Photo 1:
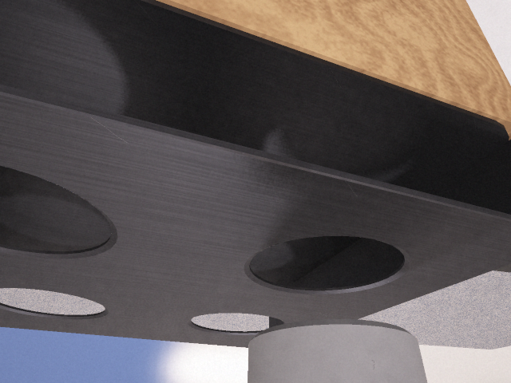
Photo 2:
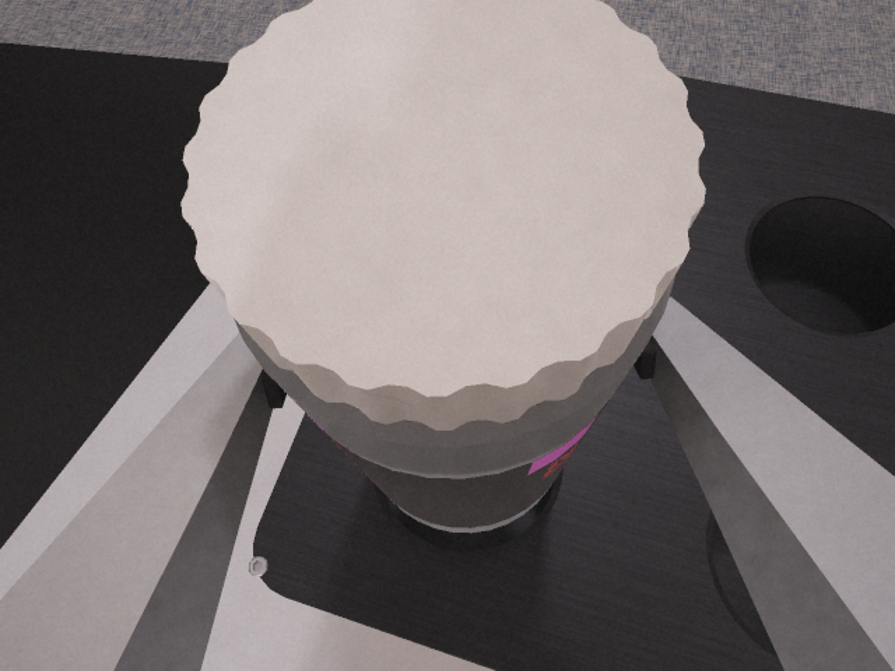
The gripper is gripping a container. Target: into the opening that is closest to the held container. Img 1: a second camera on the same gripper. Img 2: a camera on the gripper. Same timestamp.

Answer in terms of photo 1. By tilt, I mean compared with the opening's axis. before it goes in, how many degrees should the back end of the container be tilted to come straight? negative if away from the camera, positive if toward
-3°

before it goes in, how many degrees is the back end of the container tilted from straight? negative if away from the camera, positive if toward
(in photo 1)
+3°

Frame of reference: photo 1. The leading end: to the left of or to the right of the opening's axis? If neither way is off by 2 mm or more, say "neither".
neither

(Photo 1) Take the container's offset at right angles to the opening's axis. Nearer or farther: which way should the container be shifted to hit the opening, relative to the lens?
Nearer
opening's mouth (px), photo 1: [324, 270]
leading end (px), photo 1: [329, 340]
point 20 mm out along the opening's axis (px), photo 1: [329, 327]
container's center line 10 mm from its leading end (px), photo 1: [332, 373]
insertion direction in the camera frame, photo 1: [0.02, -0.84, 0.53]
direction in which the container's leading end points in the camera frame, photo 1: [0.02, -0.82, 0.57]
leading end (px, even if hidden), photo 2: [464, 430]
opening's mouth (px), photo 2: [466, 456]
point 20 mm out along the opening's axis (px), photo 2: [465, 439]
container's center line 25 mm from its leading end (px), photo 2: [462, 406]
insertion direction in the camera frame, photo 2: [0.05, 0.42, 0.91]
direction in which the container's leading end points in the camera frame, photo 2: [0.05, 0.38, 0.93]
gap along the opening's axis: 24 mm
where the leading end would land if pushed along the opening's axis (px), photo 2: [466, 452]
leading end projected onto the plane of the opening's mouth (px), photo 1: [324, 272]
